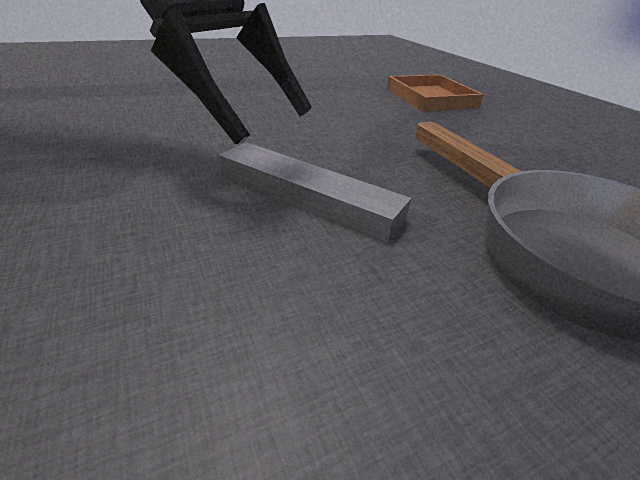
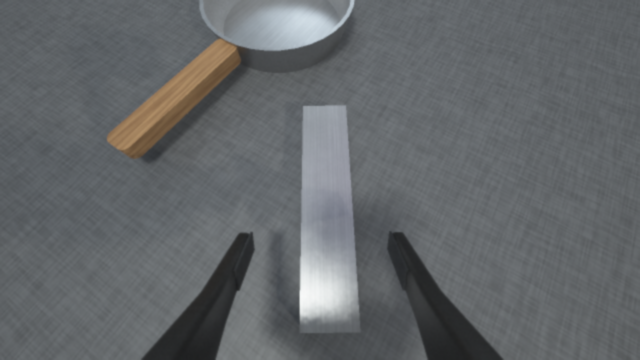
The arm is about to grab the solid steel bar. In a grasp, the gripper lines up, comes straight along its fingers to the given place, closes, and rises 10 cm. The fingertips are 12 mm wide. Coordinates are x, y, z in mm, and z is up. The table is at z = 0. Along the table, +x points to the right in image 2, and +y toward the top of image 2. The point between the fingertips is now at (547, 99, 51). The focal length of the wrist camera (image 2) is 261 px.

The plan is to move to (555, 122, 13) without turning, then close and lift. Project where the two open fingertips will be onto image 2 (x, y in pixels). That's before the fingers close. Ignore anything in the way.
(281, 217) and (383, 217)

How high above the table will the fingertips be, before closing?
13 mm

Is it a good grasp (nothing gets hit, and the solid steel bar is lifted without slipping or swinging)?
Yes

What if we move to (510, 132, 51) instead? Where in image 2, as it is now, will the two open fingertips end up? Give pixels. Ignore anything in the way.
(196, 183) and (318, 182)

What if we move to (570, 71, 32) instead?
(297, 296) and (425, 295)

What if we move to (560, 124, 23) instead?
(286, 210) and (393, 210)

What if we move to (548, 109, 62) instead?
(252, 217) and (392, 216)
